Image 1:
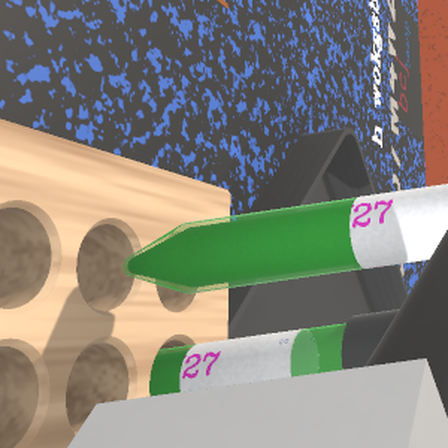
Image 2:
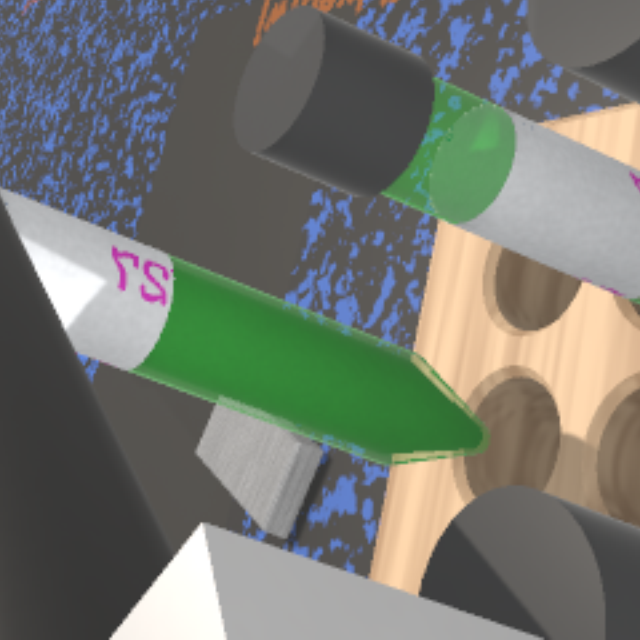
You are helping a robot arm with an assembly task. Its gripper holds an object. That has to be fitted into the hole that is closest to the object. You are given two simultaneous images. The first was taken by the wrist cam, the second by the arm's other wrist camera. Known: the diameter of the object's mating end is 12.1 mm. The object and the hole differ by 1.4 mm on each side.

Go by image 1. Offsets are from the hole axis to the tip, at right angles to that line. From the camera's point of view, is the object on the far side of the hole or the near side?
The near side

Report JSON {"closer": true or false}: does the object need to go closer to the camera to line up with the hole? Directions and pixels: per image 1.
{"closer": false}

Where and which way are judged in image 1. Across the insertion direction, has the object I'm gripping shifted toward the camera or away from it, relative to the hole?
It has shifted toward the camera.
